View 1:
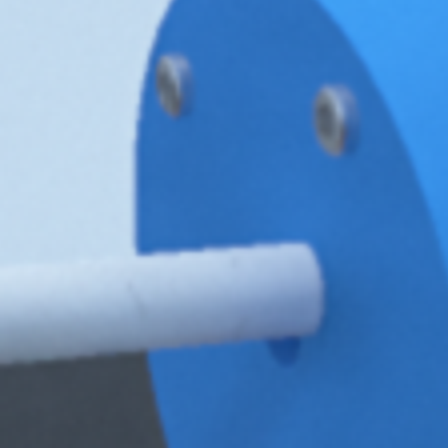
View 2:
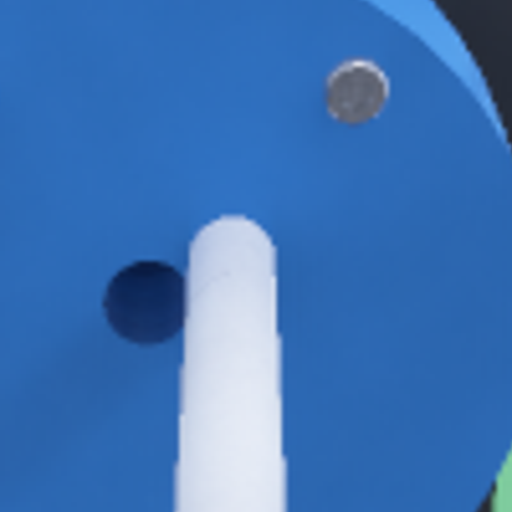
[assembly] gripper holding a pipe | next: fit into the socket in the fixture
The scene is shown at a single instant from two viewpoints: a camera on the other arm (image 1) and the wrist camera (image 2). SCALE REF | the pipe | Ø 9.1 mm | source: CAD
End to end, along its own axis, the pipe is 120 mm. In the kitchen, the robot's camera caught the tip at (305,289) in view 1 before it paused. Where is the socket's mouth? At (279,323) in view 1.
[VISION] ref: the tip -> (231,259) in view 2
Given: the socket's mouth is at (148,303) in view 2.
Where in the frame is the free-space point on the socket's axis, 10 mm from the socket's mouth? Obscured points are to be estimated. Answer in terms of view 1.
(192,340)
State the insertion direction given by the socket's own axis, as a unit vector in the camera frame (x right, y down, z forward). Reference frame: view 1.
[0.88, -0.26, 0.40]
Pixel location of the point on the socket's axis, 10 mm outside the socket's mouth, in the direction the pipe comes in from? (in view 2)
(149,342)
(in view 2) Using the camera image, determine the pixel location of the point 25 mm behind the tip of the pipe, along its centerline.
(231,339)
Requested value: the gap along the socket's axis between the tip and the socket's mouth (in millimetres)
0.6
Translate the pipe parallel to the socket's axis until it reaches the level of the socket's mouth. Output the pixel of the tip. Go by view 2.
(231,257)
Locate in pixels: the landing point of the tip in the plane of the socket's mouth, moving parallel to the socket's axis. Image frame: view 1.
(310,288)
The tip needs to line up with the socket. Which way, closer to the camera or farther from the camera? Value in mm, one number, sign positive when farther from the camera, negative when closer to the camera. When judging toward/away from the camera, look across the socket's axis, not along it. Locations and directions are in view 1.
9.7
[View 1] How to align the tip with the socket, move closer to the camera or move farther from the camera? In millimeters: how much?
9.7 mm farther
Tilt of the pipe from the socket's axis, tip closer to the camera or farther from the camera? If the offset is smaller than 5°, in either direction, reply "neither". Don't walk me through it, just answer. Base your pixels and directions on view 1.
neither
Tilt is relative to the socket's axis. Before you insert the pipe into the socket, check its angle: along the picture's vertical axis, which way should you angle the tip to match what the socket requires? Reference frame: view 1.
Up
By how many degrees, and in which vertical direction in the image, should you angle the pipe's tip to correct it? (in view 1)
5° up
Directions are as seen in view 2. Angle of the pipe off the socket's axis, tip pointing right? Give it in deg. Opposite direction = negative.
2
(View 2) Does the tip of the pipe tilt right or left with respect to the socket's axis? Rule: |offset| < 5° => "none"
none
